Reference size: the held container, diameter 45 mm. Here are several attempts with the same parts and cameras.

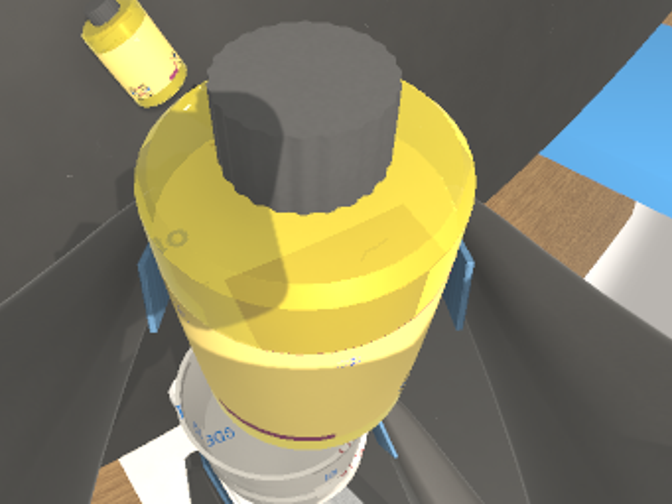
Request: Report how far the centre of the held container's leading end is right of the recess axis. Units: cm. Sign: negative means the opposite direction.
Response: +0.9
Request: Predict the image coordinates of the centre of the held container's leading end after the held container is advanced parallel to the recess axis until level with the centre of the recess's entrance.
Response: [308, 383]

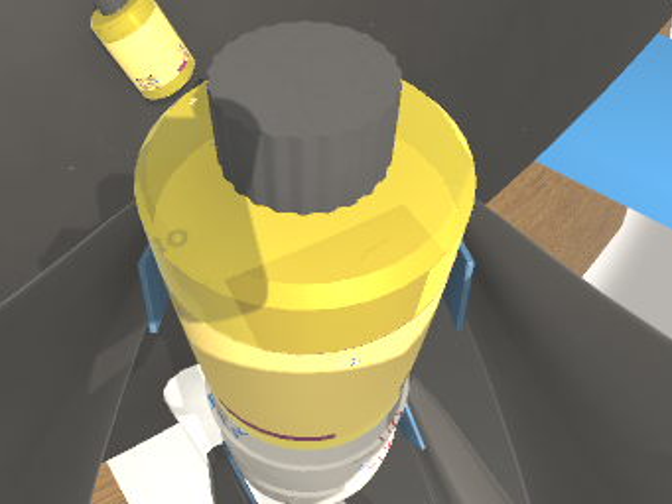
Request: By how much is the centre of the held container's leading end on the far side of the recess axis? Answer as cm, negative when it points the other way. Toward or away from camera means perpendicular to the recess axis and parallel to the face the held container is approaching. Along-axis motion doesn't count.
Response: 0.0
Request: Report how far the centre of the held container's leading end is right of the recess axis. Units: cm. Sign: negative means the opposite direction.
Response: 0.0
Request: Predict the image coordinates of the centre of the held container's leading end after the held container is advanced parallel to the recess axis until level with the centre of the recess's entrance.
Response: [306, 375]

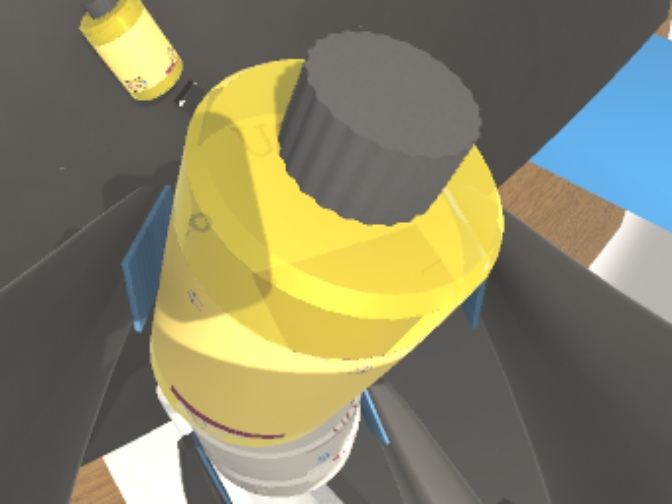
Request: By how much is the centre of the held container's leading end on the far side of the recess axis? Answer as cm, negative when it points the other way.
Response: -0.3
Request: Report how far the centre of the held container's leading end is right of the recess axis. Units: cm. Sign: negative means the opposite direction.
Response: -0.3
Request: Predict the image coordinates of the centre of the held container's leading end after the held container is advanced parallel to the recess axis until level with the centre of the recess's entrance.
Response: [255, 380]
